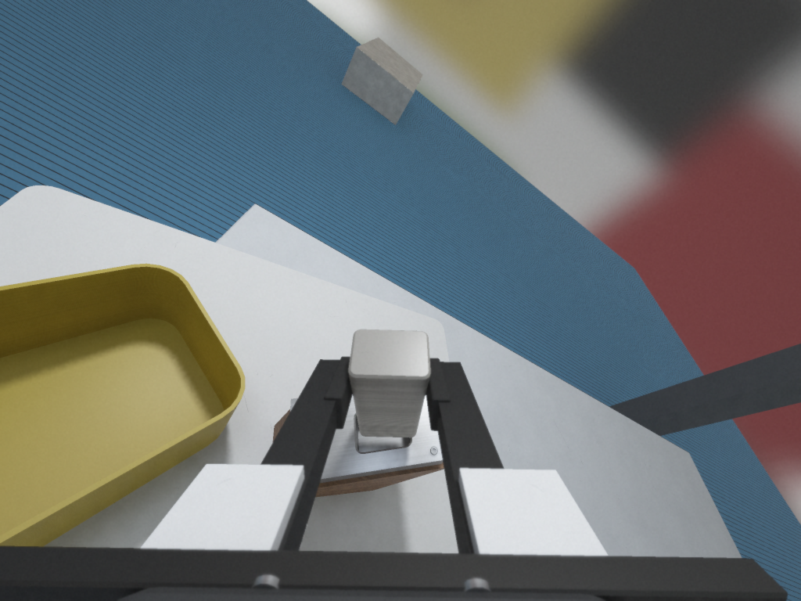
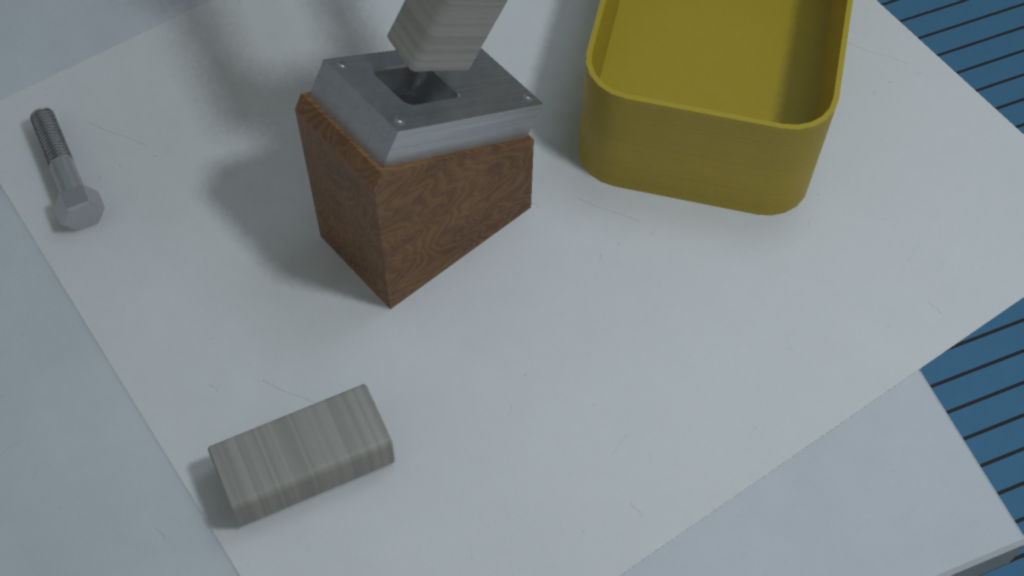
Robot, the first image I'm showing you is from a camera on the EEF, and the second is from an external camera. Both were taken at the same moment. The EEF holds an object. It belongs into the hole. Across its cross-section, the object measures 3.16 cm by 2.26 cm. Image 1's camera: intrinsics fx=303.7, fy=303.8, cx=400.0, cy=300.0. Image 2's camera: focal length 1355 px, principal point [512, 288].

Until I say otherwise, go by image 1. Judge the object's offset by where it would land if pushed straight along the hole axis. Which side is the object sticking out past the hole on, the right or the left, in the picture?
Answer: right

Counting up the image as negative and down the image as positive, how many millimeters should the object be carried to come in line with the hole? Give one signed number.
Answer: +2 mm

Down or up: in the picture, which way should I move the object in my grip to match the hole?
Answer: down

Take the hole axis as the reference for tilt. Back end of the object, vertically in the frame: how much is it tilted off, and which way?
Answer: 5.8°, up

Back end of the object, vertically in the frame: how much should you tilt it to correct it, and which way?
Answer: 5.8°, down

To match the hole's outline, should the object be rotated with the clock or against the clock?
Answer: against

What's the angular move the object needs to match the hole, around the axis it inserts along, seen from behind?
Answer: 8.9 degrees counterclockwise

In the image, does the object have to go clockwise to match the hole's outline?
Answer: No.
